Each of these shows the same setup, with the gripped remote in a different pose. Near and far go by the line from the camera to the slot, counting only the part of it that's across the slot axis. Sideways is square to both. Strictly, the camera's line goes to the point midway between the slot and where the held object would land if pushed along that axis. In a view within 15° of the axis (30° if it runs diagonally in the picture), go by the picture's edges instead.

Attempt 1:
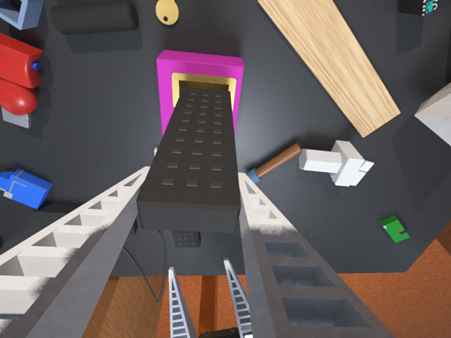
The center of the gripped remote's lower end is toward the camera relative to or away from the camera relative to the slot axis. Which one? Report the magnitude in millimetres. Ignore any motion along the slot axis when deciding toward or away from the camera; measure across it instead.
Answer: 0.2 mm away
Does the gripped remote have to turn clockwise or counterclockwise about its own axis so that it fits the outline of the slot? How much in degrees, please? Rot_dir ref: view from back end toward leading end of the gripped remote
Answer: 0 degrees
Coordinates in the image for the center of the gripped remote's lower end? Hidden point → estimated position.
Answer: [206, 97]
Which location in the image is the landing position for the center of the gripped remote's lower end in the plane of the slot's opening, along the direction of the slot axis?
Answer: [207, 94]
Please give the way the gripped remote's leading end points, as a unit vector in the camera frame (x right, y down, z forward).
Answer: [-0.01, -0.60, 0.80]

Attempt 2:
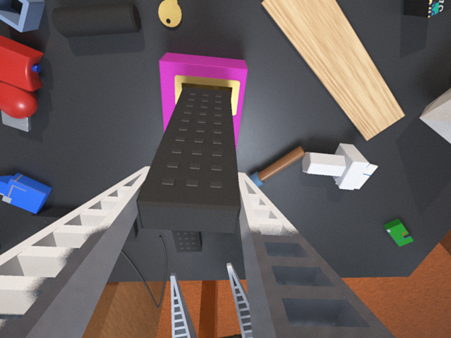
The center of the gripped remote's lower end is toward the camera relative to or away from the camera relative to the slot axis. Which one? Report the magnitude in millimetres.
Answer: 0.0 mm
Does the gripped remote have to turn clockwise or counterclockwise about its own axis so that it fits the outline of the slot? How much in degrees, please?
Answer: 0 degrees
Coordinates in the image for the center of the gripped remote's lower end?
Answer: [206, 97]
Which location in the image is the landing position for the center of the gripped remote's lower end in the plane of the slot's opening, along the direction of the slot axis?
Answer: [206, 96]
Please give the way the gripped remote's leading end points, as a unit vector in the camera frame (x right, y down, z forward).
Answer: [-0.01, -0.60, 0.80]

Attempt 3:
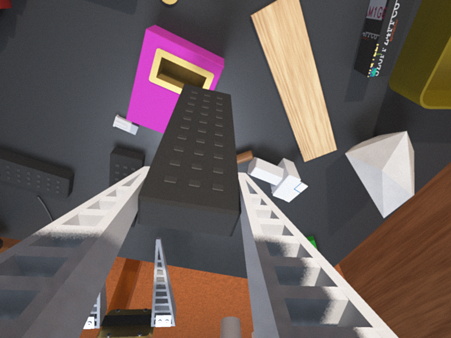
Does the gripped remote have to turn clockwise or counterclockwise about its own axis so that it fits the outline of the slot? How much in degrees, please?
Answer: 11 degrees clockwise
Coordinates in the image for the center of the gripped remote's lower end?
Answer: [206, 97]
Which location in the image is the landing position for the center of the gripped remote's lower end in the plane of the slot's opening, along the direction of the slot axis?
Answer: [207, 87]
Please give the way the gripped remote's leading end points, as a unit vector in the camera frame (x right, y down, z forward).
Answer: [-0.01, -0.60, 0.80]

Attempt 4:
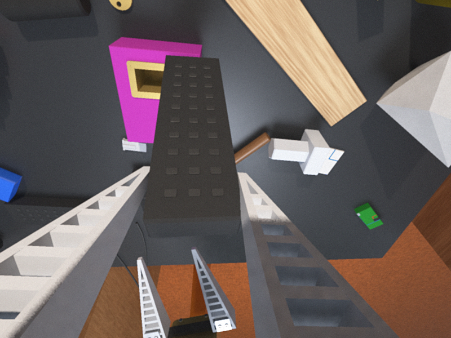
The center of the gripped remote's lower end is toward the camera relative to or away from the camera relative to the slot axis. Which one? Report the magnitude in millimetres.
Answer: 29.3 mm toward
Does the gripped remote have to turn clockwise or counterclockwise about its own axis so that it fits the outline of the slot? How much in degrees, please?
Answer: 0 degrees
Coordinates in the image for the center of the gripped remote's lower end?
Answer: [192, 66]
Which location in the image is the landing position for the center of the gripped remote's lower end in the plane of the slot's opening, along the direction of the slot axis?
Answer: [193, 61]
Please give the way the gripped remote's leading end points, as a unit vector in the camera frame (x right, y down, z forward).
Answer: [-0.09, -0.77, 0.63]

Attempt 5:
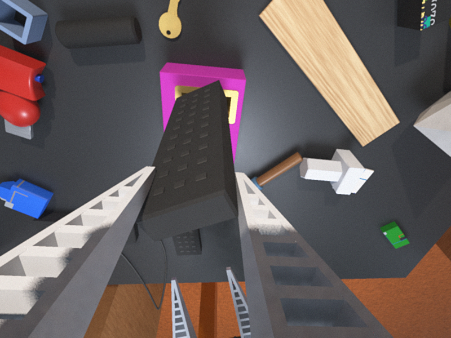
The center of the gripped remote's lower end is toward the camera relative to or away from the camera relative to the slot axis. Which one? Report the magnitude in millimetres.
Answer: 8.4 mm toward
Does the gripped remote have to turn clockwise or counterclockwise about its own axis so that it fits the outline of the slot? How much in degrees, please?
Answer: 27 degrees clockwise
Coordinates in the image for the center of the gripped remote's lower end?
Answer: [201, 97]
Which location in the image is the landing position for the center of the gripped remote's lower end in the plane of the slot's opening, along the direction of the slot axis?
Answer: [201, 95]
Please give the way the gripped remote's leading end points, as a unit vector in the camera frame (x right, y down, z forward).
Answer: [-0.04, -0.60, 0.80]

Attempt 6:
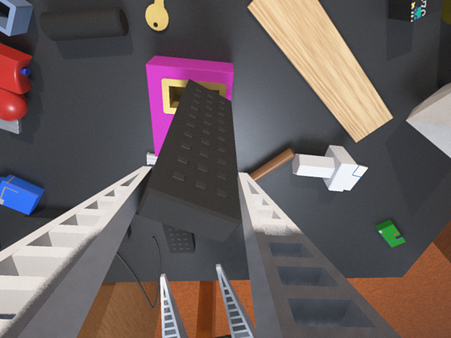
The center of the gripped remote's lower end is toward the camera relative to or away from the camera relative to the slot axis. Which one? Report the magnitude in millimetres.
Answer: 5.6 mm toward
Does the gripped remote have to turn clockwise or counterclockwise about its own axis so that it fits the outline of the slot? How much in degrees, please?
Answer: 23 degrees counterclockwise
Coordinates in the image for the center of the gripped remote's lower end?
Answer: [206, 97]
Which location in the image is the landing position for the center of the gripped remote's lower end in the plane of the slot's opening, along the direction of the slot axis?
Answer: [207, 96]
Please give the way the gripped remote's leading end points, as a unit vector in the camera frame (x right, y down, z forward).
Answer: [-0.01, -0.60, 0.80]

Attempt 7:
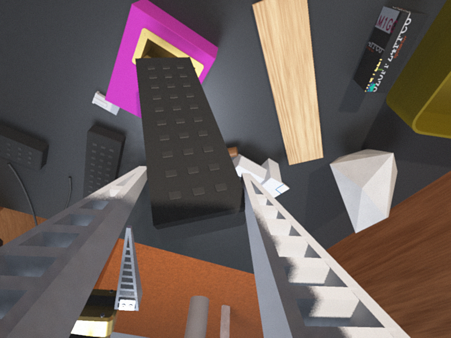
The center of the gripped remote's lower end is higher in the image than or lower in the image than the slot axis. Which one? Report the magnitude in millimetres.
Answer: 5.3 mm higher
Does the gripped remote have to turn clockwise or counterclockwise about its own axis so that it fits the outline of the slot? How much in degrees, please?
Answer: 26 degrees clockwise
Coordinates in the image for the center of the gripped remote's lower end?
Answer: [164, 67]
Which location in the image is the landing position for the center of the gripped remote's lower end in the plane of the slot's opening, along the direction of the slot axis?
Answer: [170, 57]
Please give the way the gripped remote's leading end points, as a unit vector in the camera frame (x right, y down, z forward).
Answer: [-0.28, -0.75, 0.60]

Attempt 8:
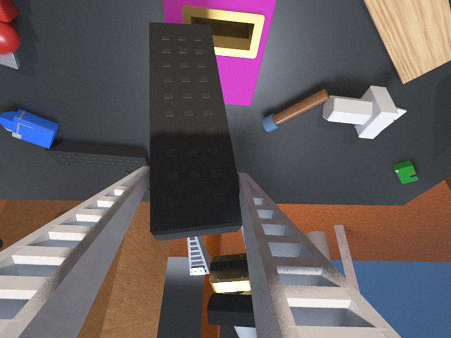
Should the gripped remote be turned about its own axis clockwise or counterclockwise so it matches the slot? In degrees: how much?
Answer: 2 degrees counterclockwise
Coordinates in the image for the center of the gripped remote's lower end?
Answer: [180, 33]
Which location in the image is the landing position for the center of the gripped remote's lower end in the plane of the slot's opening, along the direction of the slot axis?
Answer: [181, 30]
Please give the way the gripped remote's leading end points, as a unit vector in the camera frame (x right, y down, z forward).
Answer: [-0.14, -0.89, 0.43]
